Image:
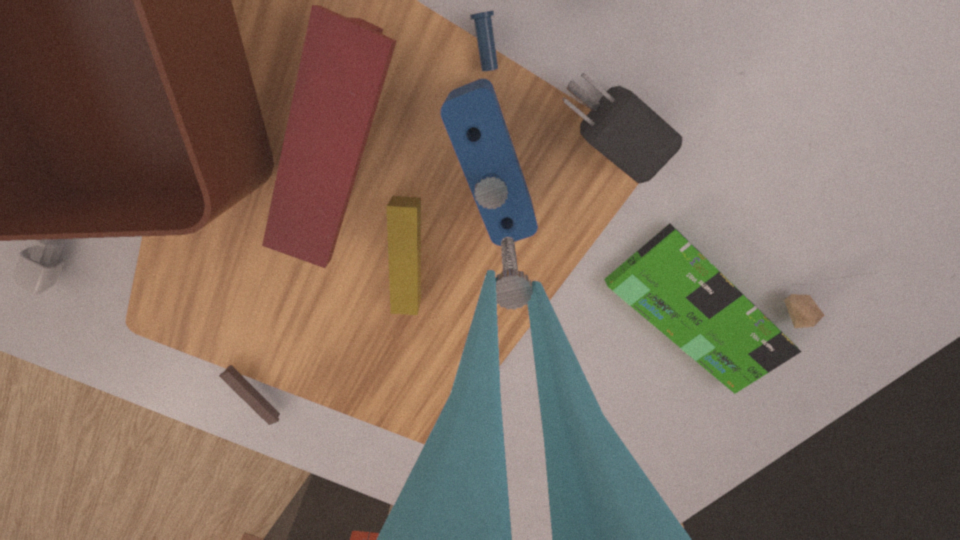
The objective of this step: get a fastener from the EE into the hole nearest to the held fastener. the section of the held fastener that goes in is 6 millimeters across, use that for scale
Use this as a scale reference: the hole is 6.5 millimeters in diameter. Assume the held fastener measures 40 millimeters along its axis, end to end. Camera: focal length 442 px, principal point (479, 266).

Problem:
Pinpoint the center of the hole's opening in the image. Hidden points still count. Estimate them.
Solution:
(507, 224)
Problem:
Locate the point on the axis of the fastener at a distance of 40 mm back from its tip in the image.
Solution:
(512, 292)
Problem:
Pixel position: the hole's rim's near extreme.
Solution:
(506, 218)
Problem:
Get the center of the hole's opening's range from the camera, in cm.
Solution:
21.3 cm
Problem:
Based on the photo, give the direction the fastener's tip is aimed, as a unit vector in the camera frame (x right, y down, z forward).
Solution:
[0.02, -0.48, 0.88]
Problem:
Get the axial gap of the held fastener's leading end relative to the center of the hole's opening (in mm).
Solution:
23.5 mm
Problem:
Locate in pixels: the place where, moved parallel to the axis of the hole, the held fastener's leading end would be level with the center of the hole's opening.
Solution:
(505, 221)
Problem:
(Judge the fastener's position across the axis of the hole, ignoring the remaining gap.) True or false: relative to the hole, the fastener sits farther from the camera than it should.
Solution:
False
